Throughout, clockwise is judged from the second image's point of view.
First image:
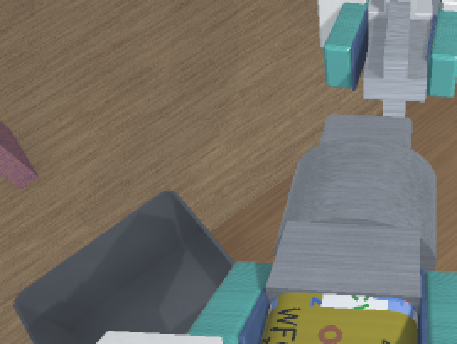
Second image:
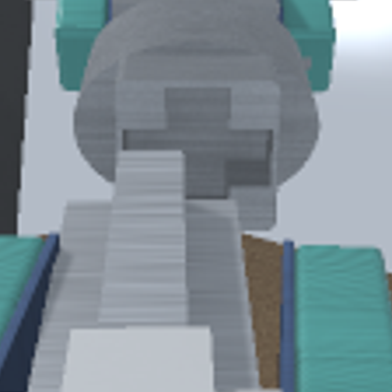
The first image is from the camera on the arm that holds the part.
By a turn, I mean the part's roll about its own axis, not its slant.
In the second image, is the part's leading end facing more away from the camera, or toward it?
Toward
